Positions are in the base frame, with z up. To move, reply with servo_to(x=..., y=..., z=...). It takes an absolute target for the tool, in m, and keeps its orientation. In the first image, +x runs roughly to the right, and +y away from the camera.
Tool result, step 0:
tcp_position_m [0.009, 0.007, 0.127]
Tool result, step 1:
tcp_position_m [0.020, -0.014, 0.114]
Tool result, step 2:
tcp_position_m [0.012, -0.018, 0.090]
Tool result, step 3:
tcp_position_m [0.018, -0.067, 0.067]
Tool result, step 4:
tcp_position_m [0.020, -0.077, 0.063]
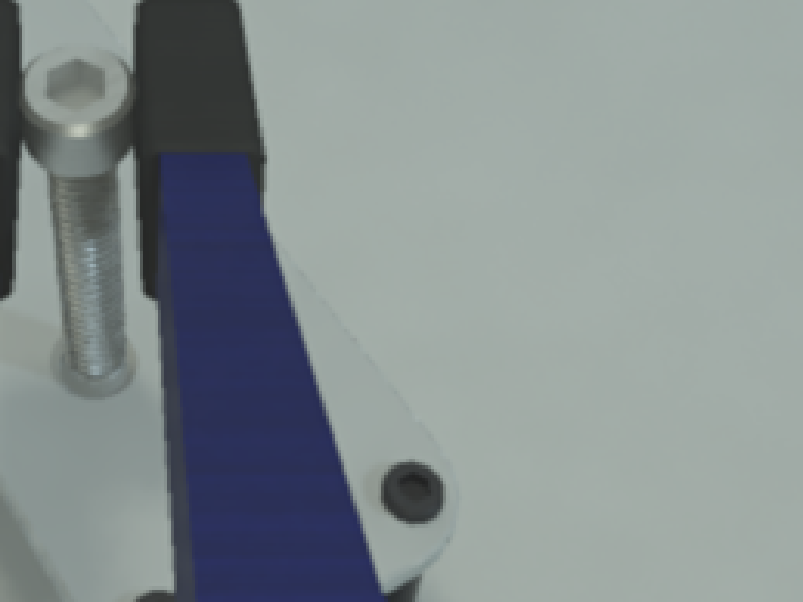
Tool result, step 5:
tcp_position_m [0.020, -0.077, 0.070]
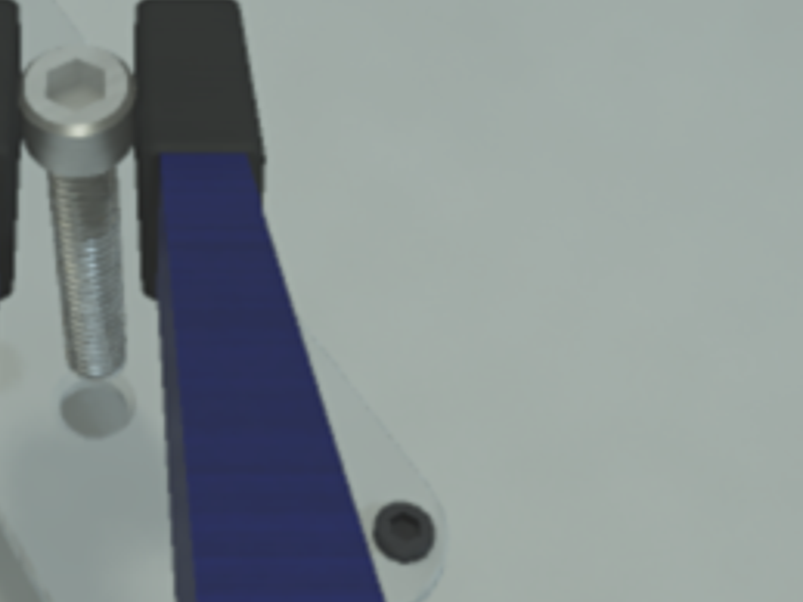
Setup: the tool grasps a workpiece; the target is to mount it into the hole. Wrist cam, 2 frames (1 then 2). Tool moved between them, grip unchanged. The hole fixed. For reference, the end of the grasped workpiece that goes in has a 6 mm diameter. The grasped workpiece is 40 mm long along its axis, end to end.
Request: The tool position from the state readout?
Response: [0.020, -0.077, 0.070]
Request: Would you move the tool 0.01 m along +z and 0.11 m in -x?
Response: servo_to(x=-0.090, y=-0.077, z=0.080)
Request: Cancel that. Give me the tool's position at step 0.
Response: [0.009, 0.007, 0.127]
